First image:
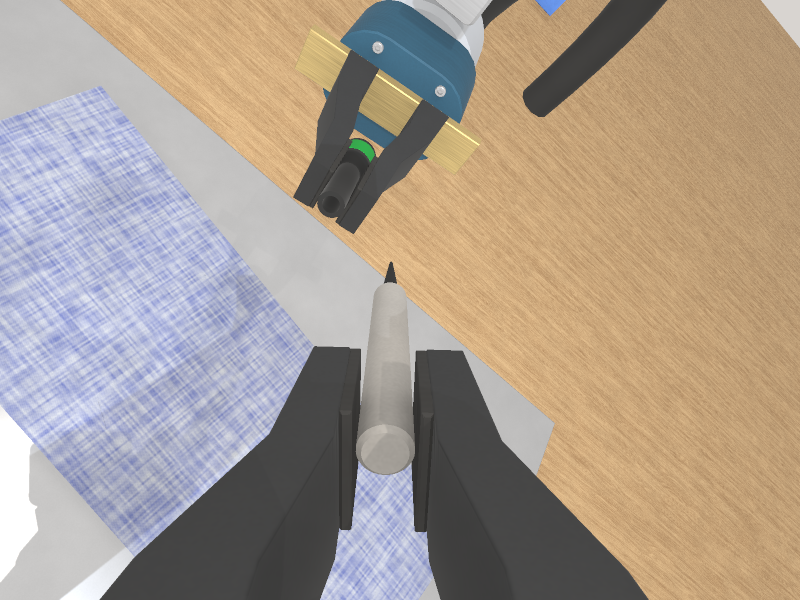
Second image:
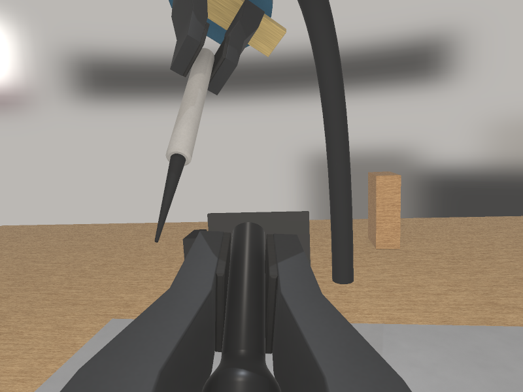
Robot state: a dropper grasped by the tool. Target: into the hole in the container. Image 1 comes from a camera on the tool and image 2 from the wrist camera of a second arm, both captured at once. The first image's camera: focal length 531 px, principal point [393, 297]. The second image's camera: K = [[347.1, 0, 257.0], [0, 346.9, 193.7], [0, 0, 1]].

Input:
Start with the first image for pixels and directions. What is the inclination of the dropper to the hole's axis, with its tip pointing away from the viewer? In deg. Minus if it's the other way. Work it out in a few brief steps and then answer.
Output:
If it were straight, the dropper would be seen about 26° from end-on
It's seen about 16° from end-on
Its tail end leans 26 - 16 = 10° toward the viewer, so its tip points away from the viewer
Answer: 10
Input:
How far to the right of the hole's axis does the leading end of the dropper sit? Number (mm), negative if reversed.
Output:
28.3
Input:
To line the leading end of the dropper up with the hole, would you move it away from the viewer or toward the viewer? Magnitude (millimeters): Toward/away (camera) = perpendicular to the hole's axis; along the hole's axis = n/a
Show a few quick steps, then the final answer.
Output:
The first image: tip at [391, 263], hole at [331, 204]
The second image: tip at [156, 241], hole at [248, 233]
Let g be the gap along the axis, d the offset away from the first image's camera, and s the offset to the right in the first image
s ≈ 28.3 mm
In the first image it looks 7.7 mm out along the axis: 0.37 g + 0.91 d - 0.18 s = 7.7
In the second image it looks -3.9 mm out along the axis: 0.73 g - 0.66 d + 0.15 s = -3.9
Solving: g = 1.1 mm, d = 13.6 mm
Answer: 13.6 mm toward
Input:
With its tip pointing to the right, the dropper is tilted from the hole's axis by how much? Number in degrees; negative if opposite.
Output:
-1
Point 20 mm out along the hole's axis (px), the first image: [320, 224]
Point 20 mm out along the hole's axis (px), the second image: [250, 192]
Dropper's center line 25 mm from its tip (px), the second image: [171, 184]
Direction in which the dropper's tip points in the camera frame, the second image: [-0.04, 0.77, -0.63]
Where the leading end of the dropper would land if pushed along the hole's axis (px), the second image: [155, 244]
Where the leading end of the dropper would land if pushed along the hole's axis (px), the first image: [391, 261]
